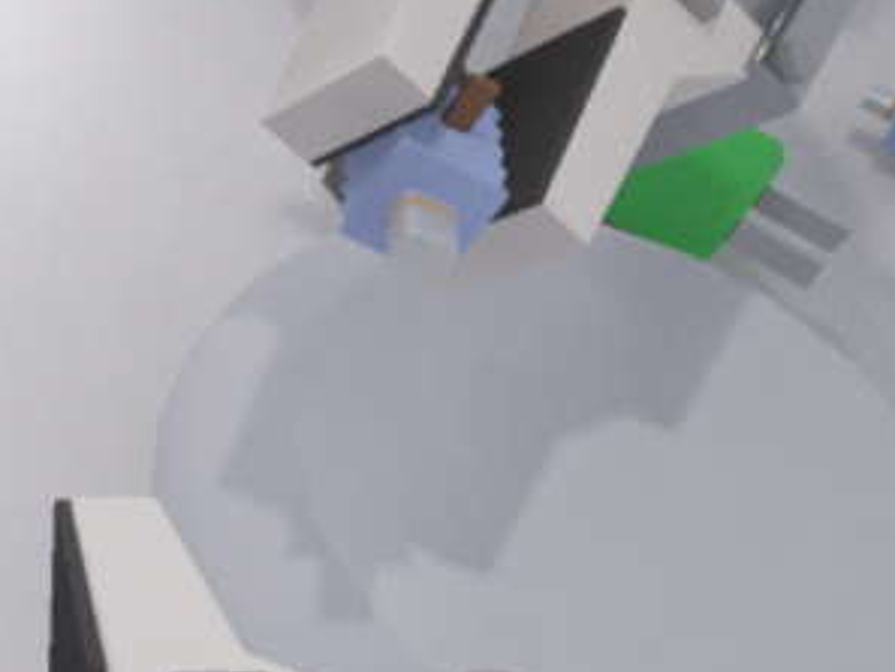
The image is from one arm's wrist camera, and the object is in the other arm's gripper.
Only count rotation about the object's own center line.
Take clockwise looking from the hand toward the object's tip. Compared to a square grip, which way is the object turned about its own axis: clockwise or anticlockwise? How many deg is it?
16.7° clockwise
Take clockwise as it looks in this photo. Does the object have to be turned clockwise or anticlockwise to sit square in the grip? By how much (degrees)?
16.7° clockwise
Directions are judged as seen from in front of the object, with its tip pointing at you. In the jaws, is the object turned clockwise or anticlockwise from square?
anticlockwise
